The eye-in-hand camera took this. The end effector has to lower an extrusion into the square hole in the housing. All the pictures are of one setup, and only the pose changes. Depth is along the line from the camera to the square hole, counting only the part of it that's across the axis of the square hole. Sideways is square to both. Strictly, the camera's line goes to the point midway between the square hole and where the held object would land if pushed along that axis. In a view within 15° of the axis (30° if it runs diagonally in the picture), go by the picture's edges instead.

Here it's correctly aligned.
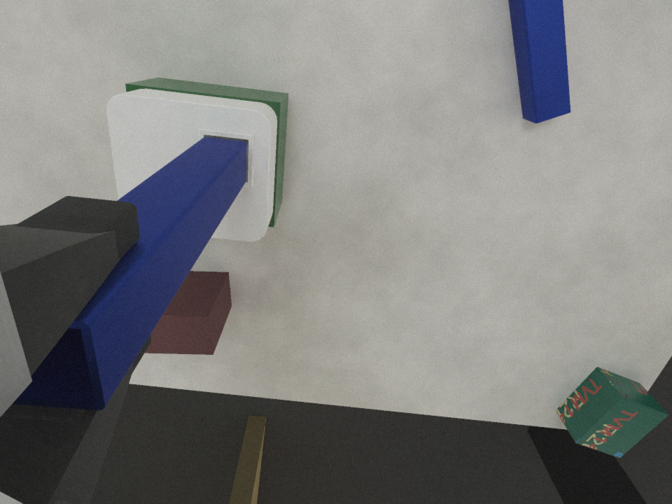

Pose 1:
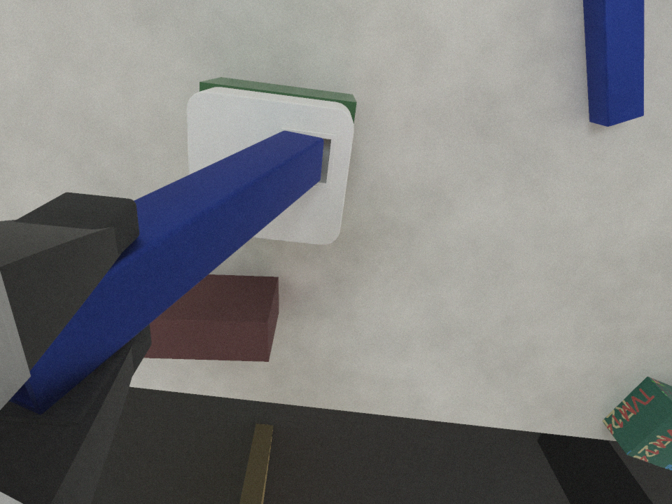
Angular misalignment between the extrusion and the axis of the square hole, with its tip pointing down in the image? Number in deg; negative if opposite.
-2
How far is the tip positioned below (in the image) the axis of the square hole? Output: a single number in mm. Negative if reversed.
-2.2
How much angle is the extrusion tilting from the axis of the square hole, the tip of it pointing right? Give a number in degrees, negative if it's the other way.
+20
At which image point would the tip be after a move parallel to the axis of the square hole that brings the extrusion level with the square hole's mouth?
[302, 154]
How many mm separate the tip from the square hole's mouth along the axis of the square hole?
Hard to tell from nearly end-on: probably 0 to 8 mm. A look from the side would settle it.

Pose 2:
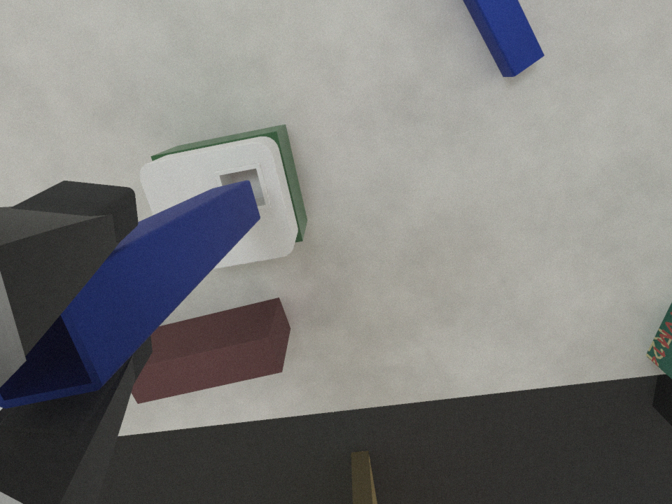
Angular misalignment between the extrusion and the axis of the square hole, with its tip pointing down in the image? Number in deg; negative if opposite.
+6
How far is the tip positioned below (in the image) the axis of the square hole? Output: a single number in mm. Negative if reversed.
+0.4
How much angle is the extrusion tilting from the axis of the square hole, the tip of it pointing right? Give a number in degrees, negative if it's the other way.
+1
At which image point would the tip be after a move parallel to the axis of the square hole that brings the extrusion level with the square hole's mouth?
[246, 191]
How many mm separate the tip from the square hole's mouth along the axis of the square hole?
26.4 mm

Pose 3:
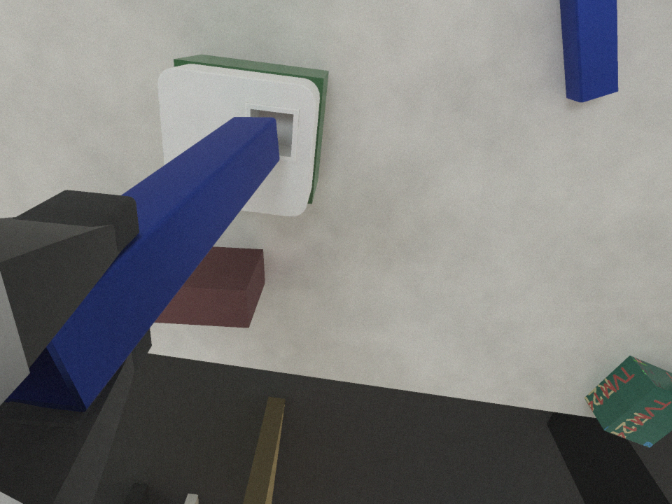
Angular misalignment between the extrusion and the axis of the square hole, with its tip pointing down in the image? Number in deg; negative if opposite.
-3
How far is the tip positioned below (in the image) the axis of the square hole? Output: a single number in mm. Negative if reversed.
-0.4
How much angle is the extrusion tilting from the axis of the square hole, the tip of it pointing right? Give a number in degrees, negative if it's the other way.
+6
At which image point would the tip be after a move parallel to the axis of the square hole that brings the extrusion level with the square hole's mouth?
[262, 132]
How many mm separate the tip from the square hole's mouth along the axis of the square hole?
14.3 mm

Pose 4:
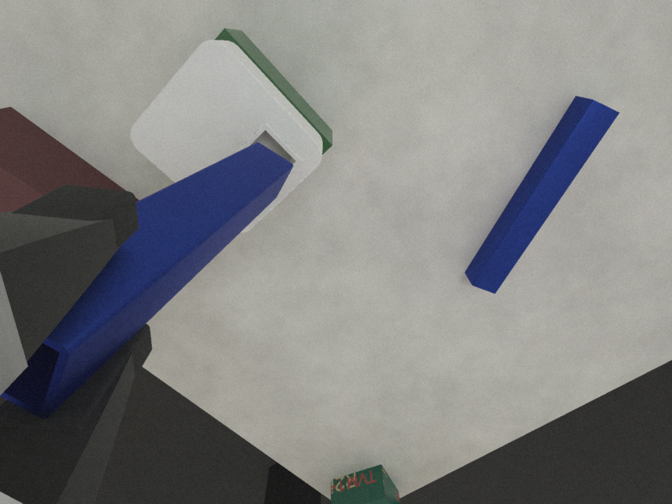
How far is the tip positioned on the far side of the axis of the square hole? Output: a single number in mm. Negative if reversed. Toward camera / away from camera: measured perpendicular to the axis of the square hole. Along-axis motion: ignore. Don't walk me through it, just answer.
+1.0
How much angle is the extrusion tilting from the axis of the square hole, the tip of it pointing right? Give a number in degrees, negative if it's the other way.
+10
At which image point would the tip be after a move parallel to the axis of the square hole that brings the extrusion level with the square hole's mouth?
[269, 164]
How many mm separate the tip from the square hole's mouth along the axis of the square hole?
12.4 mm

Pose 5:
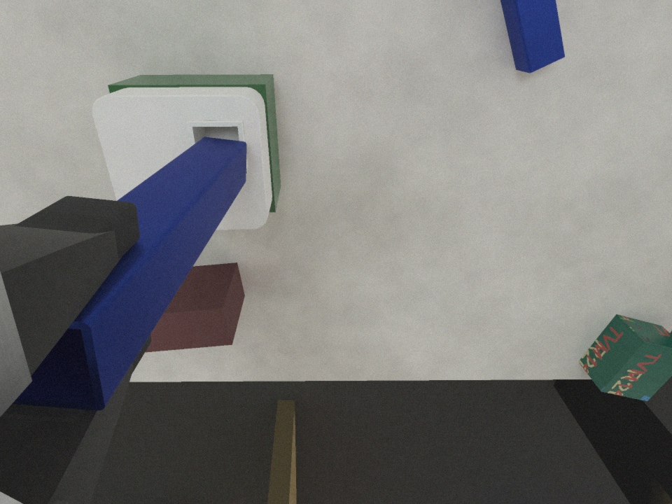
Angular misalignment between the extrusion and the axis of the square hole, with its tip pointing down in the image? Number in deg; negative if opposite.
+3
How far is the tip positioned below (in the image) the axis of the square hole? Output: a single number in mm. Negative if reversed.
+4.5
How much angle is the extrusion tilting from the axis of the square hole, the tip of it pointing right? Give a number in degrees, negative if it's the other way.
+2
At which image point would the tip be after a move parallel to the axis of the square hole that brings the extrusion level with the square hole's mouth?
[226, 158]
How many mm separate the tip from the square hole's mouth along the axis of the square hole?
4.0 mm

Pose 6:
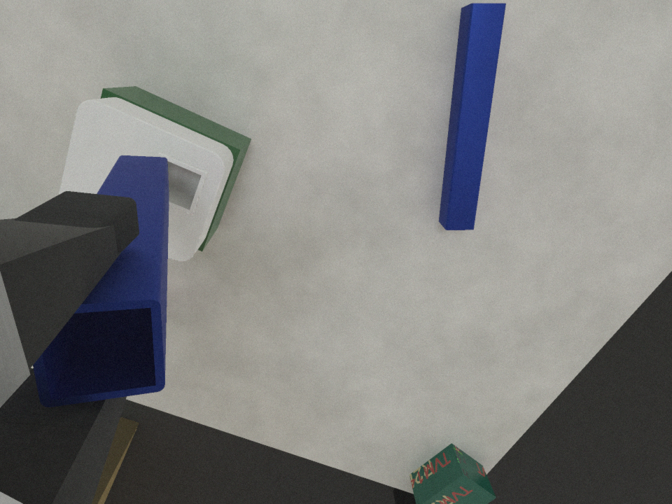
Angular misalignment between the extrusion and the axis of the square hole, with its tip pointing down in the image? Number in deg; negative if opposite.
0
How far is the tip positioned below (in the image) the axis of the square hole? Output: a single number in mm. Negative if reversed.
-9.1
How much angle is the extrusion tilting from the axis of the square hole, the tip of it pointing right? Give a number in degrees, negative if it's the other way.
-18
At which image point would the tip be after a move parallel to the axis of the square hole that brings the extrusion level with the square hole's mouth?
[162, 167]
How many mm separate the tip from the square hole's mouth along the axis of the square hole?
23.2 mm

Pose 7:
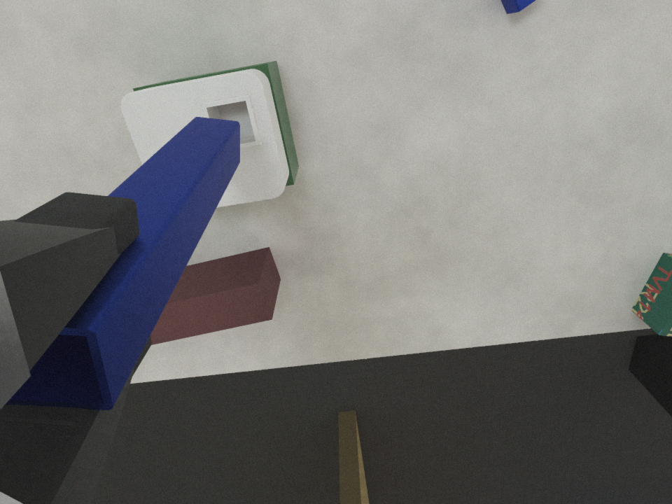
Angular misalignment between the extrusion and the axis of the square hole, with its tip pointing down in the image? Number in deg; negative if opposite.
-4
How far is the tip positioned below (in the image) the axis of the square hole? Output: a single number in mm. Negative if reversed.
+2.2
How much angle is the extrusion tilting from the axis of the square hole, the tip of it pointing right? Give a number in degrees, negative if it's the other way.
-1
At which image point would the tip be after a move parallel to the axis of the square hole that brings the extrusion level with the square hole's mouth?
[231, 129]
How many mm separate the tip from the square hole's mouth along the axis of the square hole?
29.6 mm
